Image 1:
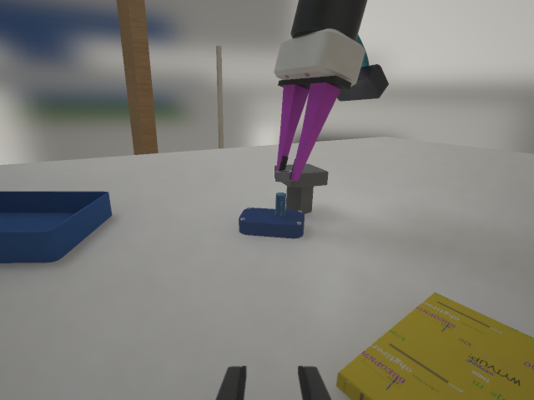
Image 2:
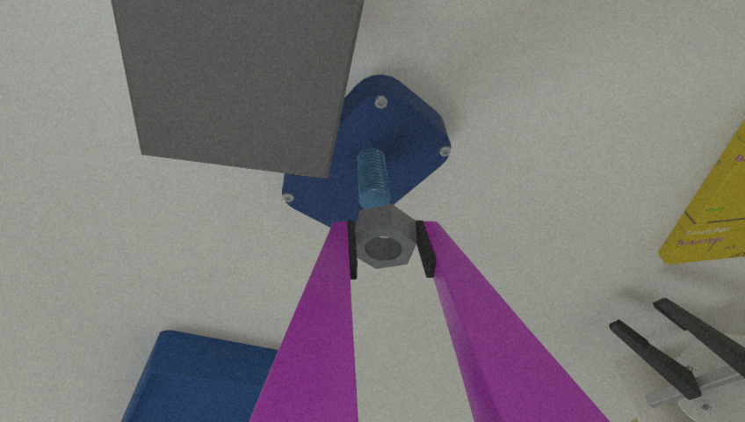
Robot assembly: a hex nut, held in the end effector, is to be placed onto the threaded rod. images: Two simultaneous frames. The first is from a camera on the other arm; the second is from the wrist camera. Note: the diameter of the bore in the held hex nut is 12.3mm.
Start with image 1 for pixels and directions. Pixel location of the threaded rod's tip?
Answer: (281, 193)

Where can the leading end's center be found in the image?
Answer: (284, 180)

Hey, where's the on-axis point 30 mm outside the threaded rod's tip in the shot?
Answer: (282, 167)

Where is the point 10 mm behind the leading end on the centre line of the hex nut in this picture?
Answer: (284, 171)

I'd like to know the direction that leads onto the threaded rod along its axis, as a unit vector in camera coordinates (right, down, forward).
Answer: [-0.02, 0.95, 0.31]

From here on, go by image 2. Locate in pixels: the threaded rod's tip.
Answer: (375, 200)

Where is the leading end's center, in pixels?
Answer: (384, 225)

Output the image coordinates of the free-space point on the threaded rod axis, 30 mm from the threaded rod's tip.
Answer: (381, 266)

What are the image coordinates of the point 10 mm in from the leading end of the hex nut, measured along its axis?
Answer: (383, 248)

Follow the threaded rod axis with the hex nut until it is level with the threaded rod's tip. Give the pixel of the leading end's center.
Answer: (381, 195)

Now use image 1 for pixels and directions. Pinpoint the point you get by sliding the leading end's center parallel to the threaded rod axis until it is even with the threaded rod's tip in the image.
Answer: (284, 193)

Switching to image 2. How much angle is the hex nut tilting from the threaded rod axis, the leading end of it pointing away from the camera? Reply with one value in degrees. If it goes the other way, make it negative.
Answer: 1

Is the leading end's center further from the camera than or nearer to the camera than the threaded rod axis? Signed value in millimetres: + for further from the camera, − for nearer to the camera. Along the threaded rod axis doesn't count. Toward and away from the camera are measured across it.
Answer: -2.4

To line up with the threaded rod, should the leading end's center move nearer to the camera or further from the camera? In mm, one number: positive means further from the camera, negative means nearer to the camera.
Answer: 2.4

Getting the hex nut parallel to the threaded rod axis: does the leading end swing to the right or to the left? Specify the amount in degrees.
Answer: 7° left
